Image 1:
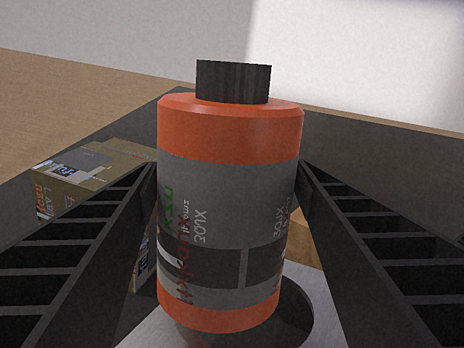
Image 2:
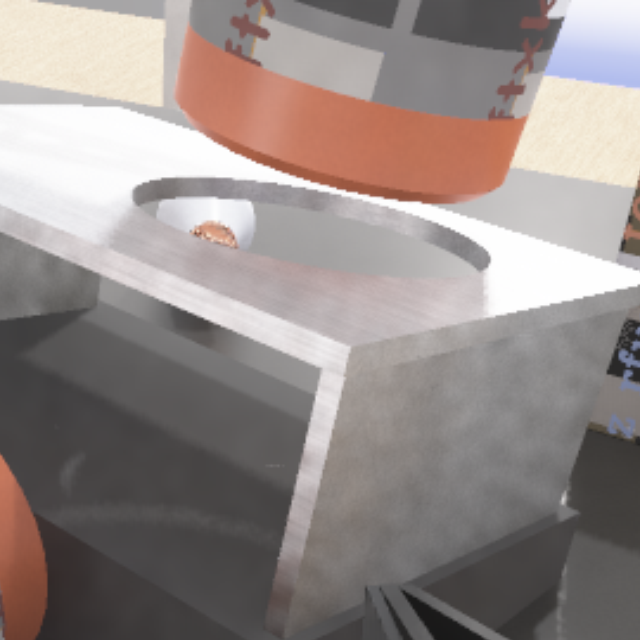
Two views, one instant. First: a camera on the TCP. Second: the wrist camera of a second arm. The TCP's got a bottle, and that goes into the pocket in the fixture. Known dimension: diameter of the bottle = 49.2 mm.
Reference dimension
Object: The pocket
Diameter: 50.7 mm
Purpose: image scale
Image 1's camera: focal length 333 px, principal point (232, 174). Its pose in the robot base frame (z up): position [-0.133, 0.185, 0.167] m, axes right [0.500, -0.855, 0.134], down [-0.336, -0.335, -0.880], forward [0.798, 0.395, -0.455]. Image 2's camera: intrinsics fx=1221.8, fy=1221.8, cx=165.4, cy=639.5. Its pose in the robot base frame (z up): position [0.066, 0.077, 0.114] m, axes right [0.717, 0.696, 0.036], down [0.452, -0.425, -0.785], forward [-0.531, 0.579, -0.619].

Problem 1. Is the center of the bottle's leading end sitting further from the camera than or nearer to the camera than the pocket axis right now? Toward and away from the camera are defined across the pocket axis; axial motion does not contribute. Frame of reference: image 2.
further

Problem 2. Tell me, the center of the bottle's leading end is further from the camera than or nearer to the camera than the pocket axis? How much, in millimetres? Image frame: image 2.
further, 14.1 mm

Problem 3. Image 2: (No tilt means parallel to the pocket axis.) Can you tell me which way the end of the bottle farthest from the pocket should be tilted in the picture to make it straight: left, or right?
Left

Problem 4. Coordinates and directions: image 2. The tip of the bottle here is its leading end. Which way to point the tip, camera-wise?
Toward the camera.

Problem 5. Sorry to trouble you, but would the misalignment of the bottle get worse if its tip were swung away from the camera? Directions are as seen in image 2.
Yes
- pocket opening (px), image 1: (252, 306)
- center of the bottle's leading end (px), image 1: (218, 291)
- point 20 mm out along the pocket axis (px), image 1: (253, 268)
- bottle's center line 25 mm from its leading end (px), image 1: (222, 237)
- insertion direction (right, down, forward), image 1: [0.01, 0.92, 0.38]
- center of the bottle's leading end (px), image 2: (336, 145)
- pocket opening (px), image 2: (310, 222)
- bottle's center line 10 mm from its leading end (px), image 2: (356, 72)
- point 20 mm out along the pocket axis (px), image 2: (343, 66)
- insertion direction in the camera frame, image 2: [-0.15, 0.84, 0.51]
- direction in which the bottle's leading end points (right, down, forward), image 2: [-0.20, 0.78, 0.59]
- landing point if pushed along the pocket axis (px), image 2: (323, 205)
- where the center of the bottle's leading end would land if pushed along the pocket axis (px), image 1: (218, 307)
